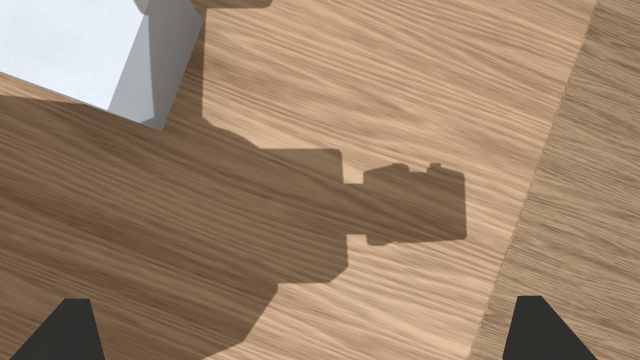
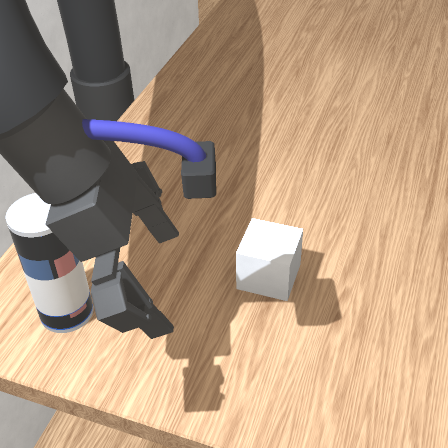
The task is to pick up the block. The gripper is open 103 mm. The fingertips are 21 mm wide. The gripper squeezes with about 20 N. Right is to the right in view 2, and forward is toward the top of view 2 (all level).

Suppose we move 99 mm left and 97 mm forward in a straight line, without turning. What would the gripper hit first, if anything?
The can
